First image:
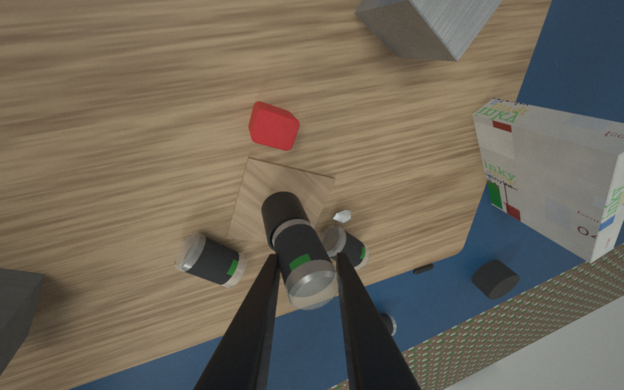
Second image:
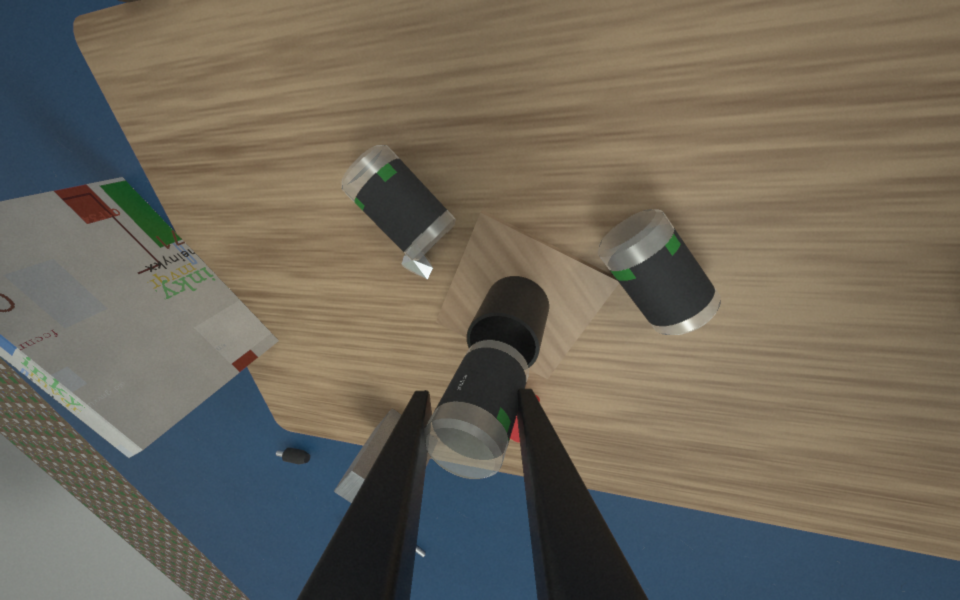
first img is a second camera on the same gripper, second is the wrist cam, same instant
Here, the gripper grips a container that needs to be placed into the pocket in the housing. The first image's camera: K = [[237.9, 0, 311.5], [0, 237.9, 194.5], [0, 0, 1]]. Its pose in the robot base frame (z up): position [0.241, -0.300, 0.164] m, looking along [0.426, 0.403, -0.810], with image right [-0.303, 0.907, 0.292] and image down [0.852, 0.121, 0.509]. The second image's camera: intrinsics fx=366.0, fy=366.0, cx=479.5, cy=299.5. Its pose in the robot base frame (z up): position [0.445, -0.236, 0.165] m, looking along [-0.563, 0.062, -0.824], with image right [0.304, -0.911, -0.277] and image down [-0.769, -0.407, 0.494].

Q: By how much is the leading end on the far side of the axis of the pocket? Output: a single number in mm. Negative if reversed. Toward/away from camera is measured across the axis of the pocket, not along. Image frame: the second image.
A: 6.5
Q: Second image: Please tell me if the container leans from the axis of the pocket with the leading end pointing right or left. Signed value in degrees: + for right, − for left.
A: 1.6
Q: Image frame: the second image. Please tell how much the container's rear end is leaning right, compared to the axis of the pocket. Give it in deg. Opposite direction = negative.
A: -1.6
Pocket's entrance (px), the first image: (290, 236)
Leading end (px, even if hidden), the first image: (293, 234)
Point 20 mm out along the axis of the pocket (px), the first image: (297, 256)
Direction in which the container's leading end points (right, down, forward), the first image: [-0.32, -0.50, 0.80]
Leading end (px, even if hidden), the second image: (497, 364)
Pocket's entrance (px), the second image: (502, 344)
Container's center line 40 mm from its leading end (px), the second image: (466, 437)
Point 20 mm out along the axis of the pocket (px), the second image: (490, 374)
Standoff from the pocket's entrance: 6.0 mm
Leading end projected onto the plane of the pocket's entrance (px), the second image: (500, 355)
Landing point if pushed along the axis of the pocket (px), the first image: (291, 229)
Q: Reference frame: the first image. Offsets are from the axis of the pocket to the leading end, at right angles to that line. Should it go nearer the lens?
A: No
